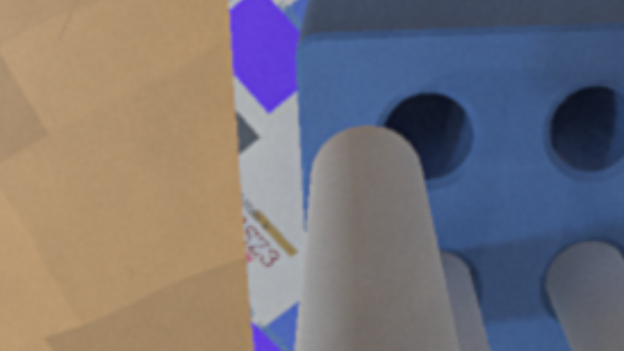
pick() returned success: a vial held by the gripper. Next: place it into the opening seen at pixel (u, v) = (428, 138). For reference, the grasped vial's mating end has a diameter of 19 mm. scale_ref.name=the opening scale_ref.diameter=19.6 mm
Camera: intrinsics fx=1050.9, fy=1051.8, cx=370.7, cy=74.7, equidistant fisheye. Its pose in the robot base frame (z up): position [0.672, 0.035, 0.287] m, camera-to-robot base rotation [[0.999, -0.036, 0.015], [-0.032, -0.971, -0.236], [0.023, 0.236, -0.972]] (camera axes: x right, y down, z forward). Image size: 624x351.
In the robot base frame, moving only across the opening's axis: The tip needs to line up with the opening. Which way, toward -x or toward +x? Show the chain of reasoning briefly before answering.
Move to the right ≈ 12.8 mm, along [0.99, 0.13, 0.00]
Move further from the camera ≈ 8.1 mm, along [0.13, -0.99, 0.00]
x: 12.8 × 0.99 + 8.1 × 0.13 = 13.7 mm
Answer: +x

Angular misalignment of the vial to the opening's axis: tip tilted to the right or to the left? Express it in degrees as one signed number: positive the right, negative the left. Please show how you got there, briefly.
Tip at (366, 176)
50 mm back along its center line: (373, 305)
If it were straight, that would be at (373, 305)
The difference has a component of 0.0 px to the right
At about 7.88 px/mm, that's 0.0 / 7.88 = 0.0 mm
Its back end leans asin(0.0 / 50) = 0° that way
Answer: 0

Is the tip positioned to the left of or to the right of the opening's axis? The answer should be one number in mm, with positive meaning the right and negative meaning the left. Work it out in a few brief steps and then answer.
Tip at (366, 176), opening at (428, 138)
Gap along the axis ≈ 41.3 mm
Pushed straight in, it lands at (362, 112)
Its miss has a component of 60.7 px to the left
Scale that way ≈ 4.76 px/mm
Offset = 60.7 / 4.76 = 12.8 mm
Answer: -12.8

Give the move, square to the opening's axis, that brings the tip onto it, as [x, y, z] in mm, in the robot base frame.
[13.7, -6.4, 0.0]

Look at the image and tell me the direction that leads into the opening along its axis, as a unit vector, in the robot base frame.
[0.00, 0.00, -1.00]

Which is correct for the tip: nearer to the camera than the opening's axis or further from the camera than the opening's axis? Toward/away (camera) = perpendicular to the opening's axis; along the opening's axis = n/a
nearer

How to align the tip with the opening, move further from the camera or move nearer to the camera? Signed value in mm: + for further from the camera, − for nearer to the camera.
8.1

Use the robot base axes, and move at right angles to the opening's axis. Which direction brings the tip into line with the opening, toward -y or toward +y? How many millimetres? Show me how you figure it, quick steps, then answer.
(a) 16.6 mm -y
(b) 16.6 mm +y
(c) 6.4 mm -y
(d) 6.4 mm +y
Move to the right ≈ 12.8 mm, along [0.99, 0.13, 0.00]
Move further from the camera ≈ 8.1 mm, along [0.13, -0.99, 0.00]
y: 12.8 × 0.13 + 8.1 × -0.99 = -6.4 mm
Answer: c

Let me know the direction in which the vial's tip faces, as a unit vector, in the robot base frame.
[0.00, 0.00, -1.00]
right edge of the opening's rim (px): (474, 131)
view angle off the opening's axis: 18°
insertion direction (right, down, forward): [-0.02, -0.24, 0.97]
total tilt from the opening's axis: 0°
